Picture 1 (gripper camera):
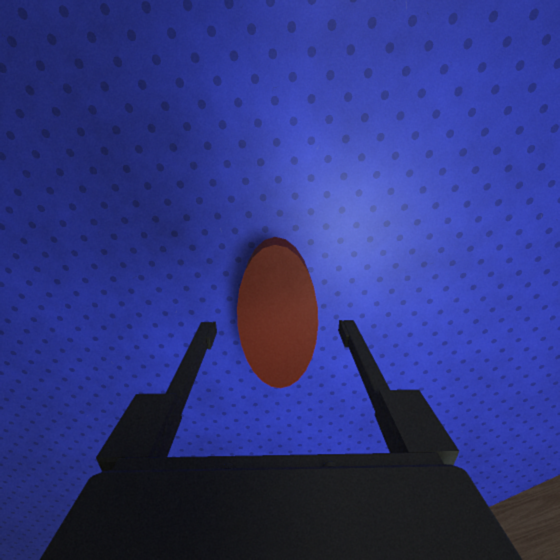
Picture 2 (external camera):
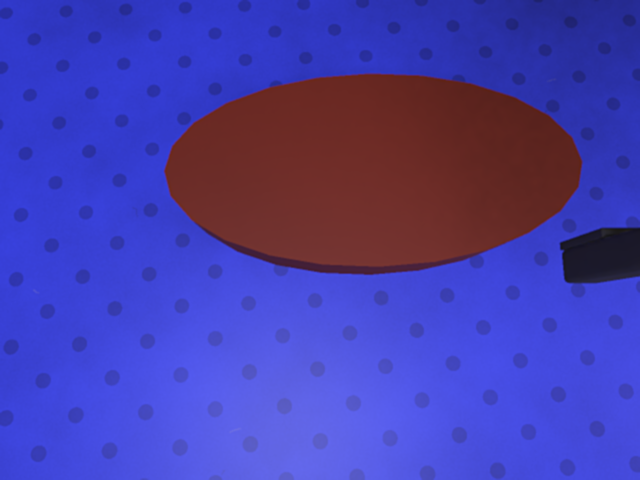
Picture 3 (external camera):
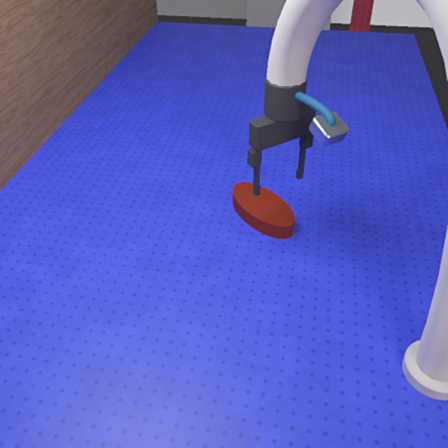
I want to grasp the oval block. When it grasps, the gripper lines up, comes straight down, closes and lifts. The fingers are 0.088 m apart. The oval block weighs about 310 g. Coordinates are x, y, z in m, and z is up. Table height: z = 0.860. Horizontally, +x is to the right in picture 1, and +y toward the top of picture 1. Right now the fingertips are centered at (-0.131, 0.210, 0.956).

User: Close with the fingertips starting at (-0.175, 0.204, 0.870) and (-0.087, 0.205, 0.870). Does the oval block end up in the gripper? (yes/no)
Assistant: yes
